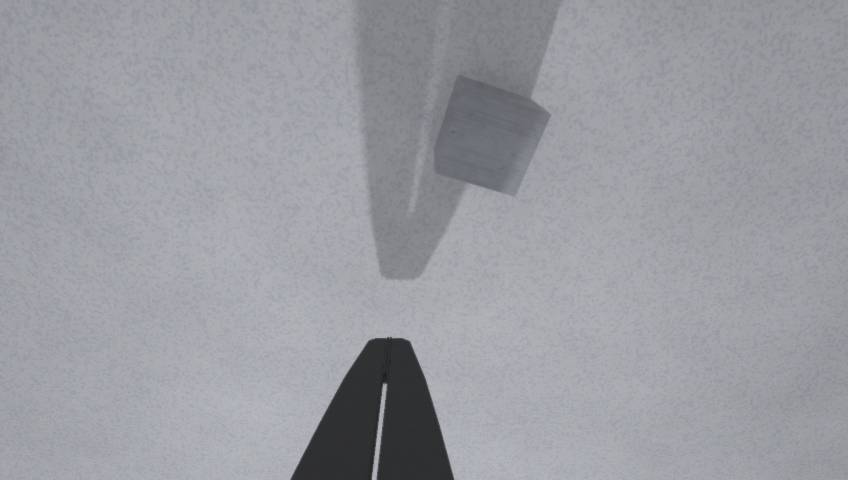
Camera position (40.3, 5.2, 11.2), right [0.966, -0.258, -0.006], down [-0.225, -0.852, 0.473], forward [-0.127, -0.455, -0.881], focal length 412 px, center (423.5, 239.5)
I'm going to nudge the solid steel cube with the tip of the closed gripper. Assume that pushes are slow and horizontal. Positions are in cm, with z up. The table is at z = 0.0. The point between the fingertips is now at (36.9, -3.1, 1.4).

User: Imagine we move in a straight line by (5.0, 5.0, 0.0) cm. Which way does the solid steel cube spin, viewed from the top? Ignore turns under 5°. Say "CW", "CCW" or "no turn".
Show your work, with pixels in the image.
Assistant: The push goes from (389, 342) to (527, 150).
In the image, it goes mostly up.
The center of mass is at (485, 133). Projected to the push's height, it's at (487, 137).
The push's line passes right of the center of mass.
Pushing up, right of the center of mass, turns it counterclockwise.
Answer: CCW
